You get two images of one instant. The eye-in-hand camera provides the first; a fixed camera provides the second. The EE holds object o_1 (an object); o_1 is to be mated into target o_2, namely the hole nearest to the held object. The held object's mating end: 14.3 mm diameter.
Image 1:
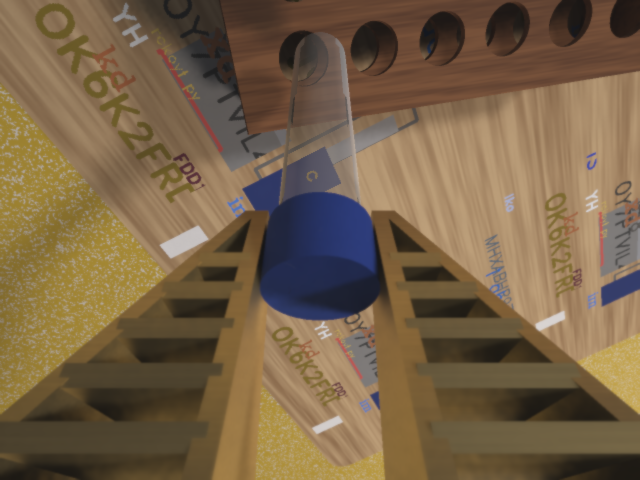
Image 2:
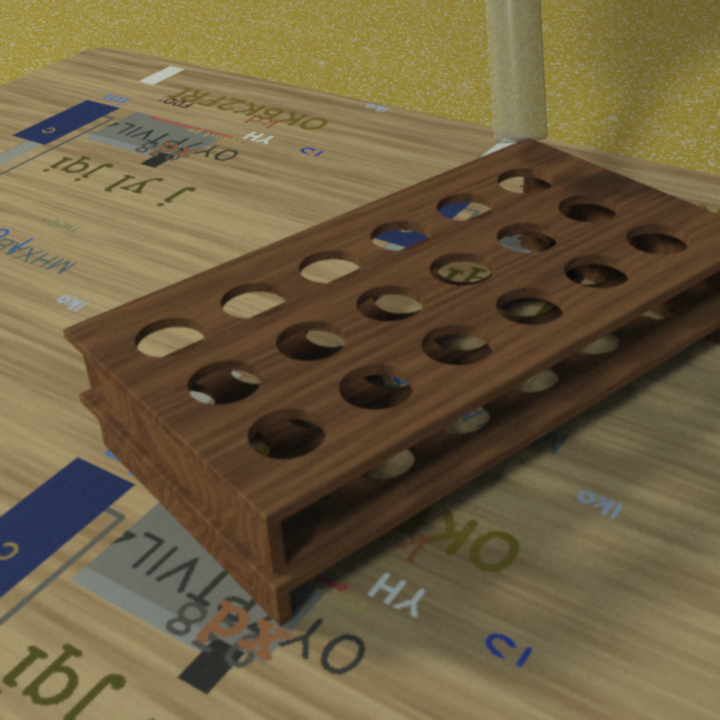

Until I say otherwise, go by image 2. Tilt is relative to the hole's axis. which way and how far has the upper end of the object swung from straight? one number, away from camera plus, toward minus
+23°

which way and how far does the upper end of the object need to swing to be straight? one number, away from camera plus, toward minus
-23°

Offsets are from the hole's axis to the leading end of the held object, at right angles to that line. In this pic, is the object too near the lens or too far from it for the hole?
Too near

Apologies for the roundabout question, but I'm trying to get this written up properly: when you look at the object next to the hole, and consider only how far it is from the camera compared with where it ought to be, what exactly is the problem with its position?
It's too close to the camera

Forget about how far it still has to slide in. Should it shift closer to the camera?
No

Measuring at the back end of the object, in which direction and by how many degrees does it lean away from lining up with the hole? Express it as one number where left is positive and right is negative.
+6°

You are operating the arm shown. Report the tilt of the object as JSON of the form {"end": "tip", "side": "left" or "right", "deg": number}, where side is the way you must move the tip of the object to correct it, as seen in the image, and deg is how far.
{"end": "tip", "side": "left", "deg": 6}

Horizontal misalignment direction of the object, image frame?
left

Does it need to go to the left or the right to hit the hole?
right

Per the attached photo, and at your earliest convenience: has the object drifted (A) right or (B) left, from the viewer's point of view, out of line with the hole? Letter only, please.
B
